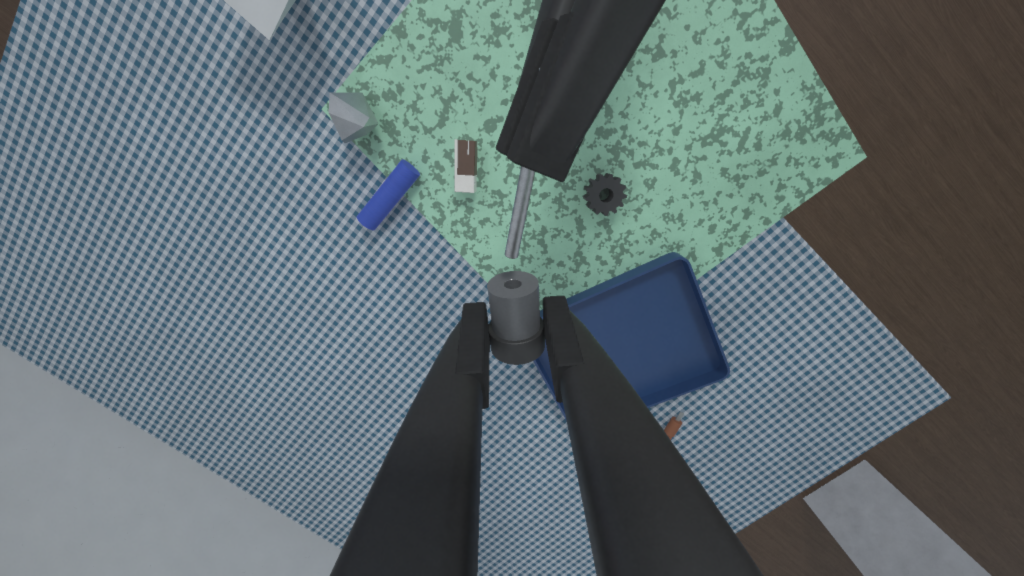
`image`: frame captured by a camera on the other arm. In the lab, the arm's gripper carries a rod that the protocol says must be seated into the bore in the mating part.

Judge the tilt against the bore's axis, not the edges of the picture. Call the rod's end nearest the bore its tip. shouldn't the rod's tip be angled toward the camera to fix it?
no
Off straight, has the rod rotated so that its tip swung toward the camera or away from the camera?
Toward the camera
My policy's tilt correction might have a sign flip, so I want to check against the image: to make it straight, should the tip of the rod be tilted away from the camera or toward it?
The tip should be tilted away from the camera.
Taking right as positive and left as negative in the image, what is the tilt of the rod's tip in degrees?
-15°
